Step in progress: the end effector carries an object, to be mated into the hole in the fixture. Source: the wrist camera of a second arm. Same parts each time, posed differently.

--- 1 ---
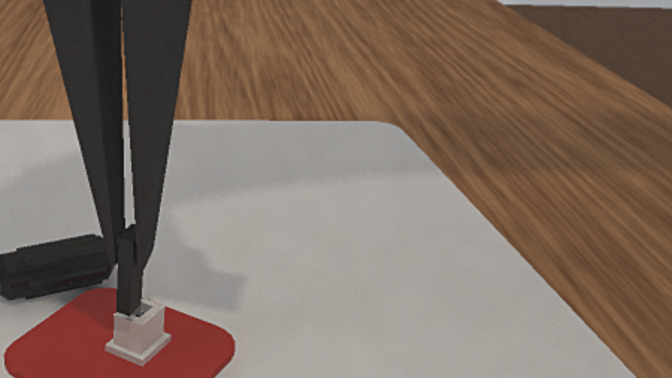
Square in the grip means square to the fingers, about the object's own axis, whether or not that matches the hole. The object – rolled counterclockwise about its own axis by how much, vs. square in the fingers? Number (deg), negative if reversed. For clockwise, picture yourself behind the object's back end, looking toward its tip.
-10
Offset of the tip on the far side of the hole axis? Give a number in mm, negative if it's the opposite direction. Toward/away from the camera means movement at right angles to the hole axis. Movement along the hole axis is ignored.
-5.8
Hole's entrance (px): (139, 309)
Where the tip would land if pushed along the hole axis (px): (128, 318)

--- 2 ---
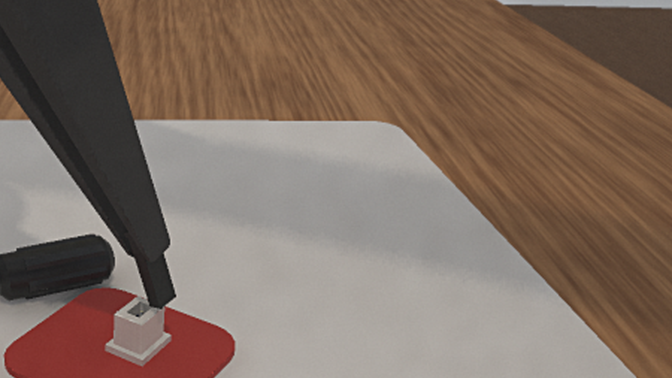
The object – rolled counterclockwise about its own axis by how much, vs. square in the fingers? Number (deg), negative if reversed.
4
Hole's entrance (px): (139, 309)
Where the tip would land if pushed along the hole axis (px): (162, 310)

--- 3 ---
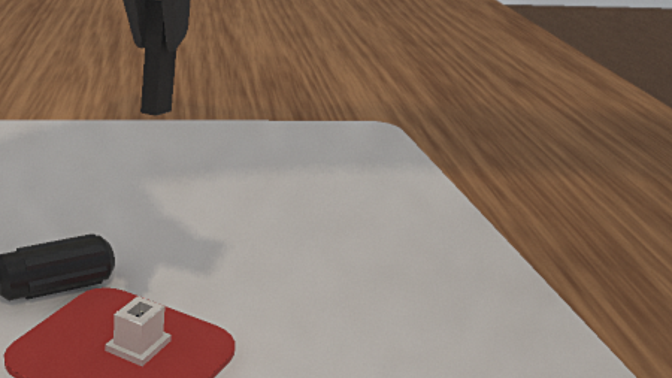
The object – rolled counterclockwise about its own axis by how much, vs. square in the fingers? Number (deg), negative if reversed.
-9
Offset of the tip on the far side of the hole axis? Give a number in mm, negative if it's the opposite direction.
-5.0
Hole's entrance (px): (139, 309)
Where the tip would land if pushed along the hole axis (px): (146, 318)

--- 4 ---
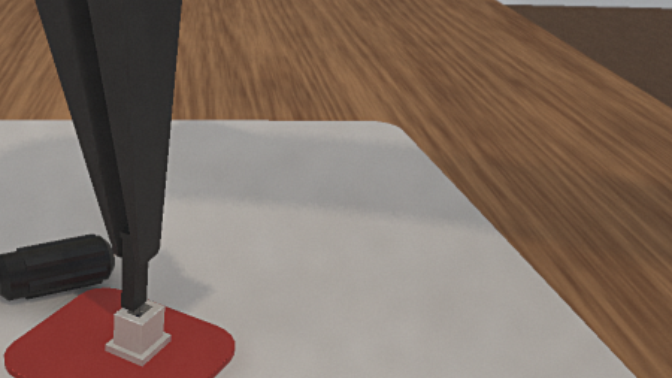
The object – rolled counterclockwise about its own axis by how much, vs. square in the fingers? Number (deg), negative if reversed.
6
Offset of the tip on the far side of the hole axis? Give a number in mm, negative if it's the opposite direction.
1.7
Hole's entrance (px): (139, 309)
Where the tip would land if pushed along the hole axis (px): (133, 306)

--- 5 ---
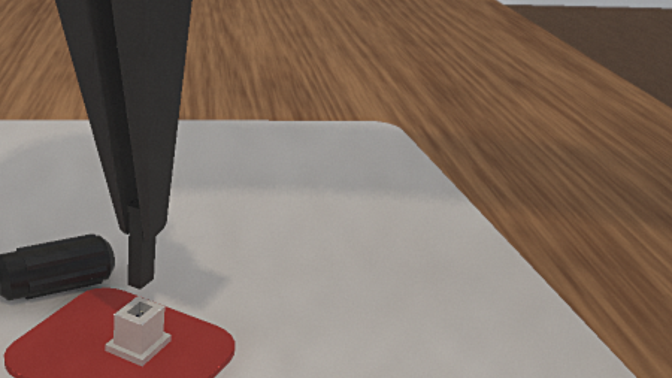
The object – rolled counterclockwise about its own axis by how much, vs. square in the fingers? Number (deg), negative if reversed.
0
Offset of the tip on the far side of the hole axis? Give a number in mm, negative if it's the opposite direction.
0.0
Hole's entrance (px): (139, 309)
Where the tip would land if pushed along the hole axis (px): (139, 309)

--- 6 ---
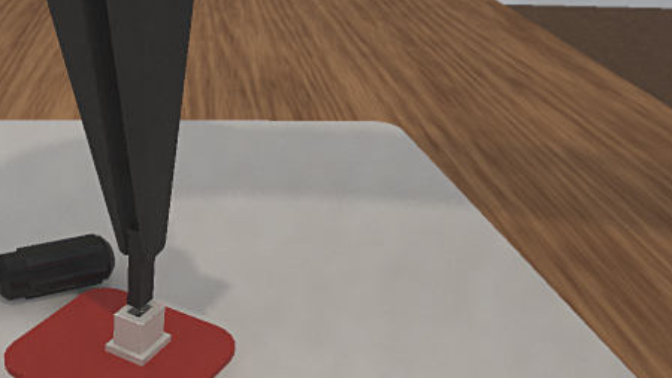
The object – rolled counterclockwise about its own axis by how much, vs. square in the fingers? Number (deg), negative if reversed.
0
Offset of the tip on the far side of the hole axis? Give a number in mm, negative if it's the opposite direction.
0.0
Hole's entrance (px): (139, 309)
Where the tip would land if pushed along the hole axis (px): (139, 309)

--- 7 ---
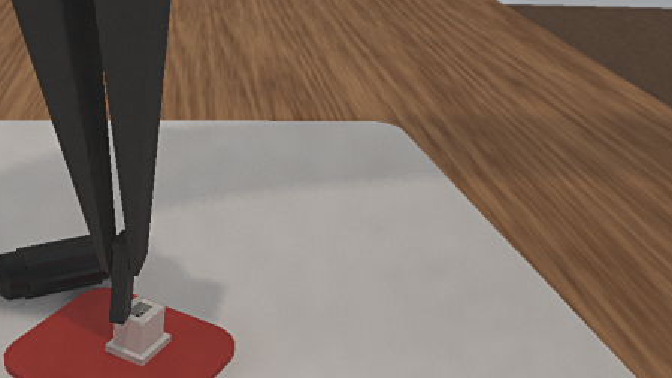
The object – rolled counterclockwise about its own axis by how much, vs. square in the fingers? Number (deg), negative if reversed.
0
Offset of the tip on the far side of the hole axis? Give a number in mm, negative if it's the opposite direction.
-11.5
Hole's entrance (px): (139, 309)
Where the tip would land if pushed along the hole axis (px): (119, 328)

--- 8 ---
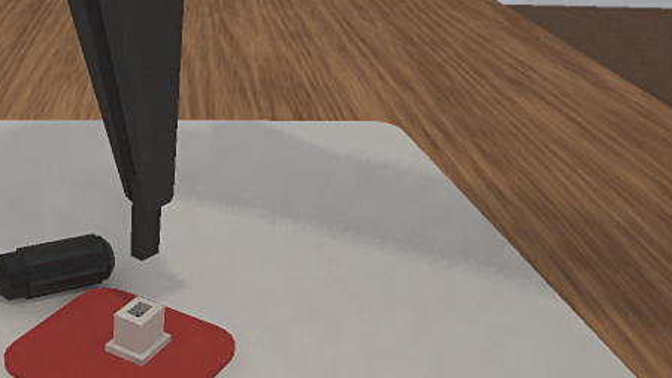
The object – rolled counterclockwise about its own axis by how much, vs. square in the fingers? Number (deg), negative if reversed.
10
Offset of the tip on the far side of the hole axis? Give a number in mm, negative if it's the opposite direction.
1.3
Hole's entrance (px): (139, 309)
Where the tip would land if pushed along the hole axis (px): (142, 307)
